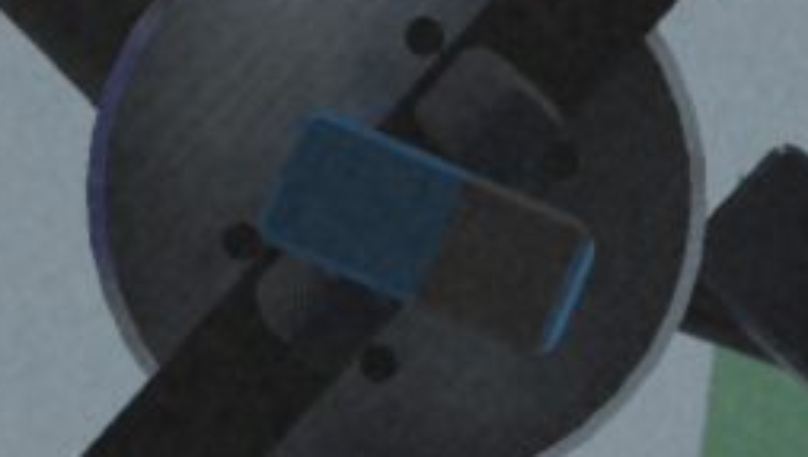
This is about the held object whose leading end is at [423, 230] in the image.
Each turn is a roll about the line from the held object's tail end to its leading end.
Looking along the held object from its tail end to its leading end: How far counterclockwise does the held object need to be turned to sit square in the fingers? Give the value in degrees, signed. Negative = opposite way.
+19
